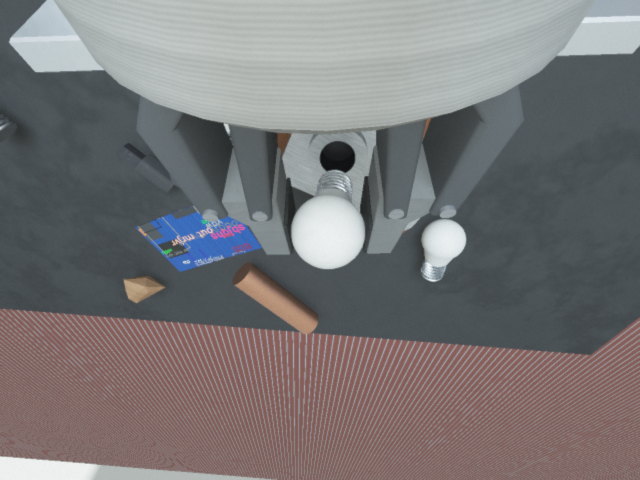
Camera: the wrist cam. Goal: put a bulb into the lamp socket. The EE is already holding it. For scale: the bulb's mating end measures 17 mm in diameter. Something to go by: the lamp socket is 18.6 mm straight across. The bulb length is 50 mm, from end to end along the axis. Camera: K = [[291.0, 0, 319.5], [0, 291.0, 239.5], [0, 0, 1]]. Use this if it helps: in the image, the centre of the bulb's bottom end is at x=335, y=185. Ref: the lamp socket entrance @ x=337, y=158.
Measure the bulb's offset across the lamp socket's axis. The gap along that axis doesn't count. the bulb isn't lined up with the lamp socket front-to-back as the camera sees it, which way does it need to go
forward, toward the camera
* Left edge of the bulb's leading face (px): x=319, y=184
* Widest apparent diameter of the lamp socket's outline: 36 px
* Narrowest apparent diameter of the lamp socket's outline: 34 px
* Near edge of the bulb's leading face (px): x=335, y=170
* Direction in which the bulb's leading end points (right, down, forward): [0.12, -0.66, 0.74]
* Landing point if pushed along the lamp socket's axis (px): x=335, y=168
